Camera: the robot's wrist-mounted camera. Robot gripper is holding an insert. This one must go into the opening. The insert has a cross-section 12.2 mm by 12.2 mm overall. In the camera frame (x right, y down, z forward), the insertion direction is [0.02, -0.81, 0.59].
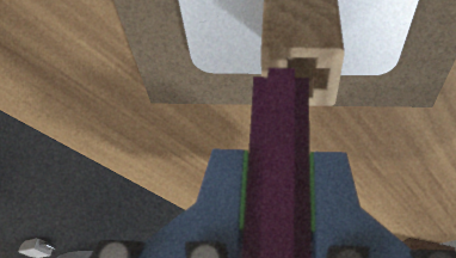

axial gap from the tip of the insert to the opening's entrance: 7.1 mm
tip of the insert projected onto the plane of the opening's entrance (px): [281, 63]
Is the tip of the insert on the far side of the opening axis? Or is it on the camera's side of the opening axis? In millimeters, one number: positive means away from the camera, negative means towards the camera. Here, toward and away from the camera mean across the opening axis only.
-5.2
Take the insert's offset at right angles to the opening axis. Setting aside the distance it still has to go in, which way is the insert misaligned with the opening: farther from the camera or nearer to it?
Nearer
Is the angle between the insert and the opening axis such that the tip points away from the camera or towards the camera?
towards
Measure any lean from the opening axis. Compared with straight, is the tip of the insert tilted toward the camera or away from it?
The tip is tilted 9° toward the camera.
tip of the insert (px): [280, 84]
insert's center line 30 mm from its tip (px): [277, 213]
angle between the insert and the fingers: 0 degrees
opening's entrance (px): [300, 79]
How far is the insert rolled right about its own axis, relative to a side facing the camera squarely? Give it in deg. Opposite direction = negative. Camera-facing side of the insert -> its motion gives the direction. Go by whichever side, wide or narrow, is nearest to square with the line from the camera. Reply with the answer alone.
0
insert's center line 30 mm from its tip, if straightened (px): [279, 203]
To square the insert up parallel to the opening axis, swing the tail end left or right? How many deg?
right, 1 degree
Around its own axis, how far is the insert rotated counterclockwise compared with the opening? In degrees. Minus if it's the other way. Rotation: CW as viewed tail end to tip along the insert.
0
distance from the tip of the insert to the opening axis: 7.0 mm
